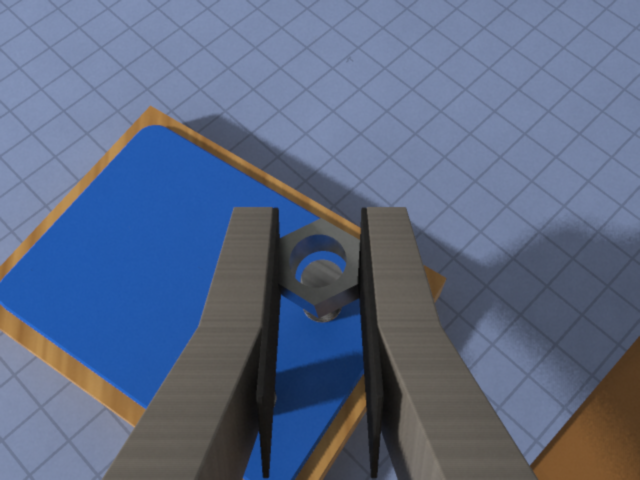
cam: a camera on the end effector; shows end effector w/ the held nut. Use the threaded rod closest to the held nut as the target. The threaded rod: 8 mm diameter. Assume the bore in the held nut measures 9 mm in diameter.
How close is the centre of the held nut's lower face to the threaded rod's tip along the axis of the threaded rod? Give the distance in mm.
9 mm
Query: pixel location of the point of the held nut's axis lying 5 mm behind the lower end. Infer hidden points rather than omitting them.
(319,264)
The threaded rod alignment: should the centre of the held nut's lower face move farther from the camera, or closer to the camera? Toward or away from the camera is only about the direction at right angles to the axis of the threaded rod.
farther
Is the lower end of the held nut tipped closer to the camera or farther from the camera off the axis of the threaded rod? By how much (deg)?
2° farther
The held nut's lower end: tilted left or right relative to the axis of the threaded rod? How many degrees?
6° right
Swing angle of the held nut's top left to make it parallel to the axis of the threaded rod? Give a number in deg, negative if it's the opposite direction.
-6
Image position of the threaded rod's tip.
(322,278)
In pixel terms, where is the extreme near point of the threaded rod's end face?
(322,298)
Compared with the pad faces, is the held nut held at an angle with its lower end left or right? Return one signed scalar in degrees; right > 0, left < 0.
+6
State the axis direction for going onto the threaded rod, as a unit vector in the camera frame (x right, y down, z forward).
[0.00, 0.44, 0.90]
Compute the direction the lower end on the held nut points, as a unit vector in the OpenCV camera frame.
[0.11, 0.40, 0.91]
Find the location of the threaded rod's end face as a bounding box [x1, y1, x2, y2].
[300, 259, 343, 298]
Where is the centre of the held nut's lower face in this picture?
(322,276)
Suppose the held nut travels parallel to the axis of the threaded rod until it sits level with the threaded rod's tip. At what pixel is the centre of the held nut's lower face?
(322,296)
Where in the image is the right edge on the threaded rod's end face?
(343,278)
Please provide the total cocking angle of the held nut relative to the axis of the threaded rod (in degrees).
7
